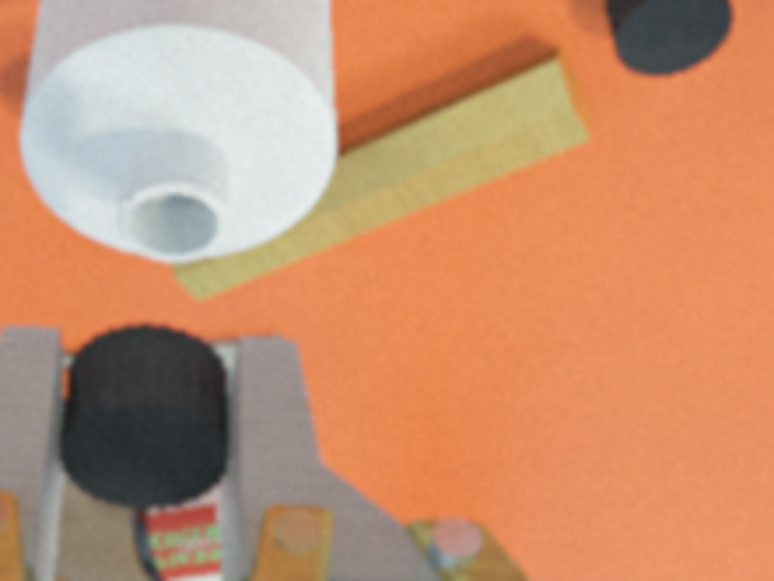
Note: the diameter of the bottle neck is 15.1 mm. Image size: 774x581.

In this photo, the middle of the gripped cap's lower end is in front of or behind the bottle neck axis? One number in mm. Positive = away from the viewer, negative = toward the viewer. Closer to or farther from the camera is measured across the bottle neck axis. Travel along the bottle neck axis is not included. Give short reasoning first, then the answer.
Leading end at (148, 380), bottle neck at (173, 225)
Gap along the axis ≈ 26.6 mm
Pushed straight on, it lands at (157, 216)
Its miss has a component of 8.5 px toward the viewer
Scale that way ≈ 5.13 px/mm
Offset = 8.5 / 5.13 = 1.7 mm
Answer: -1.7
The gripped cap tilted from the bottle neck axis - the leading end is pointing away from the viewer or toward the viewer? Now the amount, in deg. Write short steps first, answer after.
If it were straight, the gripped cap would be seen about 55° from end-on
It's seen about 48° from end-on
Its tail end leans 55 - 48 = 7° toward the viewer, so its leading end points away from the viewer
Answer: 7° away
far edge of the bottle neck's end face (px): (171, 262)
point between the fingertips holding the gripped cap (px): (146, 400)
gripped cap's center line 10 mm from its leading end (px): (144, 444)
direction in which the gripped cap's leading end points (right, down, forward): [0.04, -0.78, 0.63]
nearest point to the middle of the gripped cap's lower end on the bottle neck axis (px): (165, 388)
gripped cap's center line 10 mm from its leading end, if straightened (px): (143, 450)
